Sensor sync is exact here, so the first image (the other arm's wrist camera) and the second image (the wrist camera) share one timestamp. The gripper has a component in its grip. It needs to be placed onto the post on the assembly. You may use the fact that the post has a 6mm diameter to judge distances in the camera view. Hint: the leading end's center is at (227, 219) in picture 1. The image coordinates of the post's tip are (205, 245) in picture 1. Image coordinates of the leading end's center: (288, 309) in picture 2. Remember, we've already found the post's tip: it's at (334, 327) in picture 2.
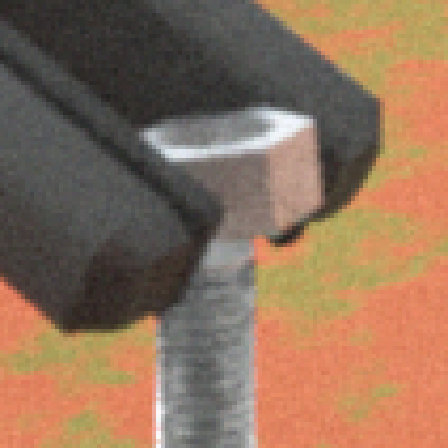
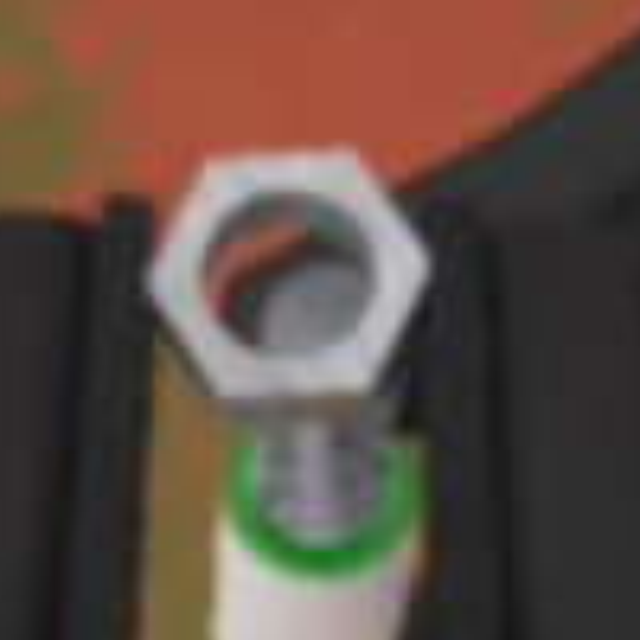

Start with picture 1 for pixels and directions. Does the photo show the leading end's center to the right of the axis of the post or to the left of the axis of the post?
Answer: right
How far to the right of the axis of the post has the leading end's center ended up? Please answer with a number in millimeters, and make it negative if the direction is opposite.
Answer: 1.3
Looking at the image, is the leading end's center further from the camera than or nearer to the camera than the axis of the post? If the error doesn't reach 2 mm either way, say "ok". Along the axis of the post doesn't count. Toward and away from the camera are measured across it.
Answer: ok
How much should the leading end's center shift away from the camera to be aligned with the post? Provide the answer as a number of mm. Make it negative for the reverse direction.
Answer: -1.4
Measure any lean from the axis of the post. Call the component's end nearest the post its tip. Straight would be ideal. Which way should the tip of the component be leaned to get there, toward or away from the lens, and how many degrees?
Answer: Away from the lens, 7°
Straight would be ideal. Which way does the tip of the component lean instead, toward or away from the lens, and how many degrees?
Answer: Toward the lens, 7°
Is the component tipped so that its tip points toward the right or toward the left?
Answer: Its tip points toward the right.
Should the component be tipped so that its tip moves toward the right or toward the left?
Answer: Its tip should move toward the left.
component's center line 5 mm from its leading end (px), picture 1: (216, 134)
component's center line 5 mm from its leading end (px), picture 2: (288, 273)
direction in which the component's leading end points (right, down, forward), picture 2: [-0.03, 0.37, 0.93]
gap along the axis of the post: 1.0 mm
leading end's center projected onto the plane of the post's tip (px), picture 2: (287, 320)
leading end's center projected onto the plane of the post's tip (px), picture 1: (227, 235)
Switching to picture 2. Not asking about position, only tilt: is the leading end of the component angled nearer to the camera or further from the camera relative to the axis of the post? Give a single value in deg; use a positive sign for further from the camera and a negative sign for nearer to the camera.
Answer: 10
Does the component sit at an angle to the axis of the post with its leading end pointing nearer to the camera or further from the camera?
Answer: further
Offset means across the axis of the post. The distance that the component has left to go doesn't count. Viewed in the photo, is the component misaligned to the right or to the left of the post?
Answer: Left
